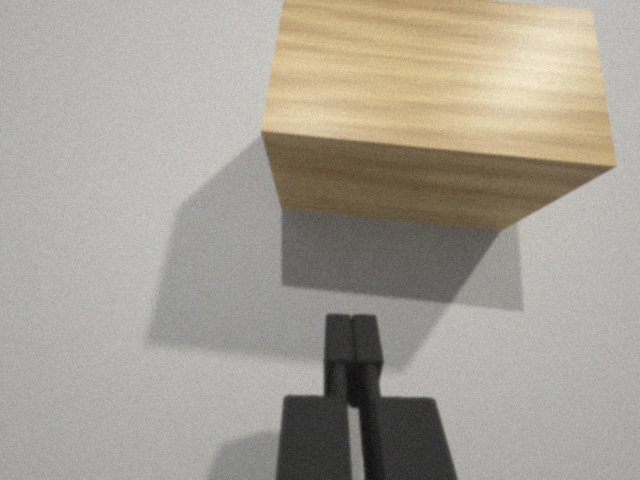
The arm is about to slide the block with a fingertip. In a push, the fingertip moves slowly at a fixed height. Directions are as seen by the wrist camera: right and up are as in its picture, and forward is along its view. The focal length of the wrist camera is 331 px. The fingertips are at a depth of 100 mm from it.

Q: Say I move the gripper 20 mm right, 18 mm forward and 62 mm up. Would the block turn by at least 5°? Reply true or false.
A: false

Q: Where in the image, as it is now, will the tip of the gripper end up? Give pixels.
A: (401, 149)

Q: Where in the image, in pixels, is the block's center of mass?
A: (410, 125)
